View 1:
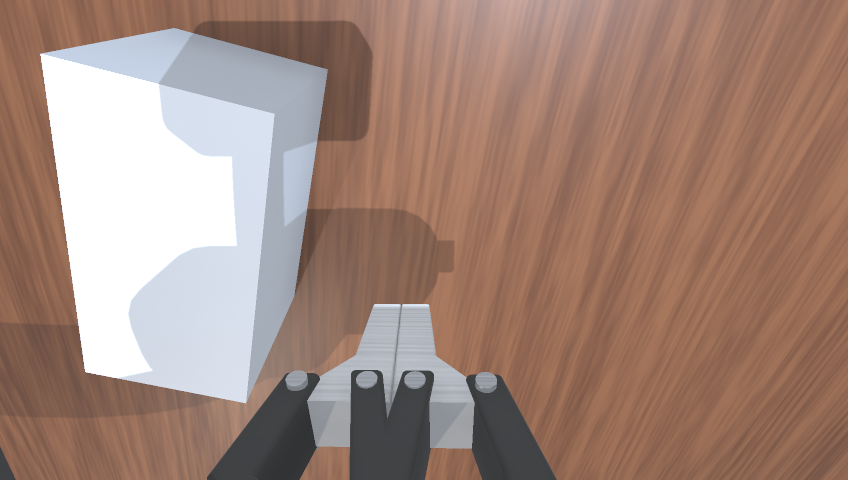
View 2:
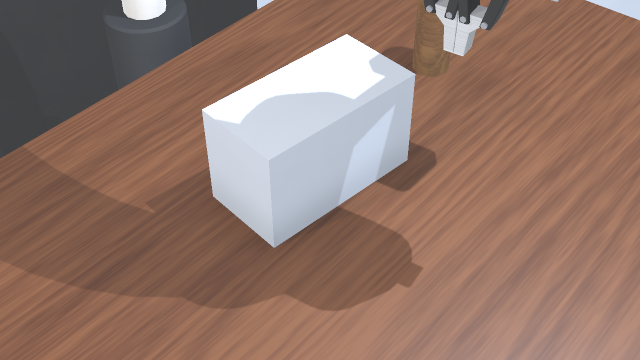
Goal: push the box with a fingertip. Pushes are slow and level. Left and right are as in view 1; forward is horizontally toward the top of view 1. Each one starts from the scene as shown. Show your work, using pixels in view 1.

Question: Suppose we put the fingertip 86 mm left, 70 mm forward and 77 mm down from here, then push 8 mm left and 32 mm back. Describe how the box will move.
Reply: Center of mass: (210, 216)
Path: (170, 25) to (171, 116)
Looking along the push, its line passes 2 mm right of the center of mass.
That leaves almost no lever to turn it.
Answer: It slides along with almost no turn.

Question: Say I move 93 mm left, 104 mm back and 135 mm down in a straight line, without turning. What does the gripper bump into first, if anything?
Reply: Path of the gripper's tip: (402, 325) to (275, 312)
Height above the table: 161 mm to 26 mm
After 130 mm, a finger hits the box at (252, 333).
Answer: The box
